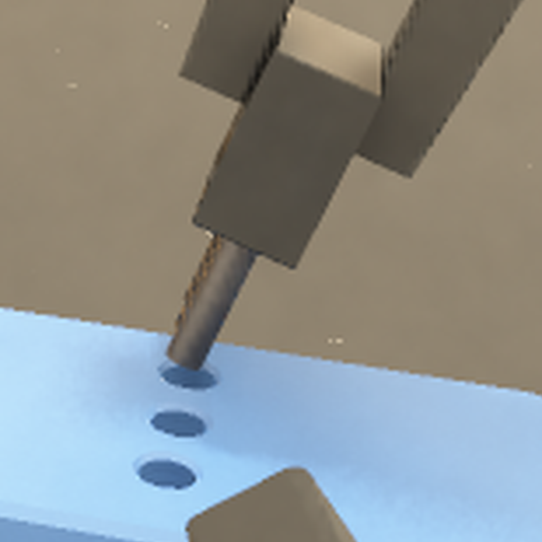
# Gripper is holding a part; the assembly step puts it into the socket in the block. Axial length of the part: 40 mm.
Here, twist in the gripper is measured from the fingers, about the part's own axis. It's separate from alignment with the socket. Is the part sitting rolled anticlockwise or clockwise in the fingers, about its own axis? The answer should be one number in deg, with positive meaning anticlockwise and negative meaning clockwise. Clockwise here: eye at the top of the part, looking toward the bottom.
0
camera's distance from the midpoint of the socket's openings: 23.7 cm
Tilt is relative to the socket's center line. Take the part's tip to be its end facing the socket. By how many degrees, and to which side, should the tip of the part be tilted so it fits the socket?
17° to the right
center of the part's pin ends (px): (191,331)
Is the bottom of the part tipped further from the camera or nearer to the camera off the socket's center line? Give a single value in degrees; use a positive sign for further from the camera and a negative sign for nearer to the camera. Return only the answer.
-9
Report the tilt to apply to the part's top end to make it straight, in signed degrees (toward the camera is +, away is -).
+9°
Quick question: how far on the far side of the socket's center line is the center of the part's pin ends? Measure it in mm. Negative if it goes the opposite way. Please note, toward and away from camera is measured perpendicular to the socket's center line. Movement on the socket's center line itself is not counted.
+17.8
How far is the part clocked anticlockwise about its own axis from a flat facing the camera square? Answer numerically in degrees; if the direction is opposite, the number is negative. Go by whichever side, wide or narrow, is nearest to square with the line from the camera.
+3
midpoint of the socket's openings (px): (179,419)
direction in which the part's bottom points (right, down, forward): [-0.36, 0.85, 0.38]
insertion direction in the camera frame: [-0.05, 0.87, 0.49]
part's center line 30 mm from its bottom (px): (297,118)
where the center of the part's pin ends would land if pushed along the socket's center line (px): (189,351)
